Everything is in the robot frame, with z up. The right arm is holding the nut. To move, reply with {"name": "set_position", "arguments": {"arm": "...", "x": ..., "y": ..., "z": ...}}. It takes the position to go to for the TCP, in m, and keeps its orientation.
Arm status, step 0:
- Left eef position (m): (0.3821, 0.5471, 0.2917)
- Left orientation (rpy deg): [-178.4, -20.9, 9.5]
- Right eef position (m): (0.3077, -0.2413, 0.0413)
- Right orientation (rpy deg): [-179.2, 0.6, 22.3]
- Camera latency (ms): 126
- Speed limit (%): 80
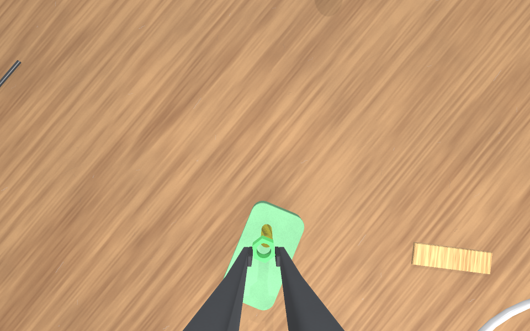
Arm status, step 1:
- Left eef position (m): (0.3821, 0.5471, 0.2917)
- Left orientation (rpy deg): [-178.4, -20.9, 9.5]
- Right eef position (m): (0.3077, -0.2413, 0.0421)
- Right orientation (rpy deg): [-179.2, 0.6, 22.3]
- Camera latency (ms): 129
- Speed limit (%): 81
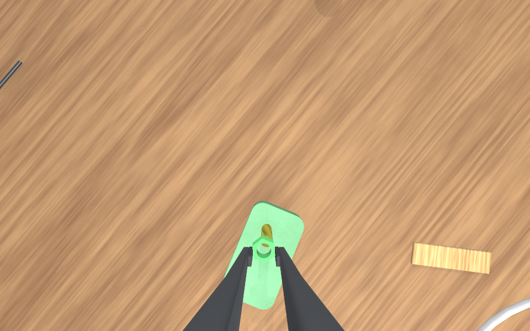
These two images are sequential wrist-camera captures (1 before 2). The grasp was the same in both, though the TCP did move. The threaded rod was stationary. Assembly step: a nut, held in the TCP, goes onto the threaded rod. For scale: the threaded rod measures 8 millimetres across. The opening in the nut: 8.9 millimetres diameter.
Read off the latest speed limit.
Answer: 81%
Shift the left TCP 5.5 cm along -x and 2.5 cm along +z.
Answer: {"name": "set_position", "arguments": {"arm": "left", "x": 0.3271, "y": 0.5471, "z": 0.3167}}
